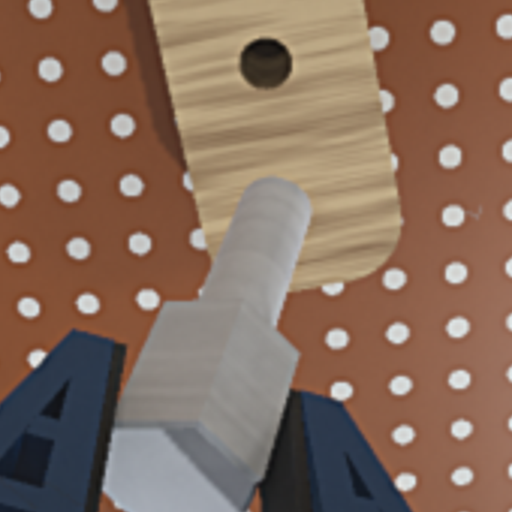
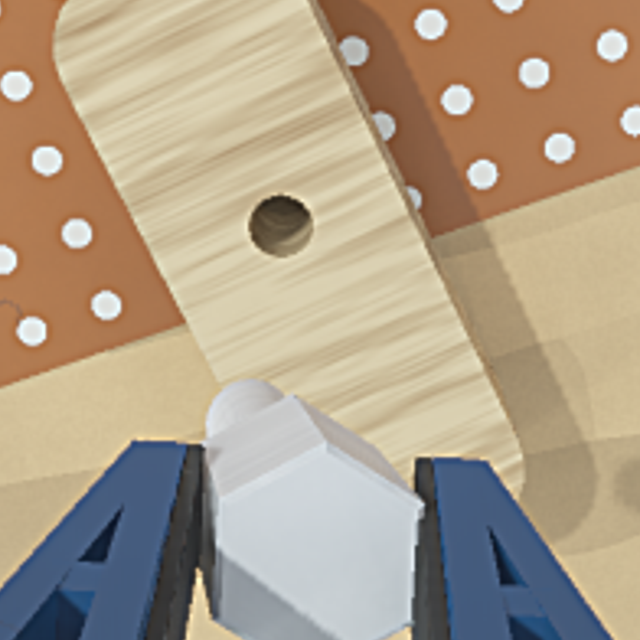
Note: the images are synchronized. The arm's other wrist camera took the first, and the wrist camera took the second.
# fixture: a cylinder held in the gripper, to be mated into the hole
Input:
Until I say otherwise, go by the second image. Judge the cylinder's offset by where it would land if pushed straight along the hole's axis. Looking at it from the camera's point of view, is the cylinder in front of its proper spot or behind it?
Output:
behind
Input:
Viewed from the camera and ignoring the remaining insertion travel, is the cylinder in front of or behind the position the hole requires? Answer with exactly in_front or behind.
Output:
behind
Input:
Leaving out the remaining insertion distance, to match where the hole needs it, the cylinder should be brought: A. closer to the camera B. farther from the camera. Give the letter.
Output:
A
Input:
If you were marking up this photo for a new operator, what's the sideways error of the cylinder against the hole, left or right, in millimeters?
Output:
Left, 1.8 mm
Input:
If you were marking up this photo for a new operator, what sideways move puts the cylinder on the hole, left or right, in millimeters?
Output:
Right, 1.8 mm
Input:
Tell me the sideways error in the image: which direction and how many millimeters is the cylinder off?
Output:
Left, 1.8 mm
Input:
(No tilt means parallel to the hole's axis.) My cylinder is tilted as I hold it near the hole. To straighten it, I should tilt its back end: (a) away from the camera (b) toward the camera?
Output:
a
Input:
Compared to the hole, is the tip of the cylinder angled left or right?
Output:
Left.
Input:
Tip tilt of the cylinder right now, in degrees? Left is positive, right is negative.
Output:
+7°
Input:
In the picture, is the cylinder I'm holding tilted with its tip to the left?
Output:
Yes
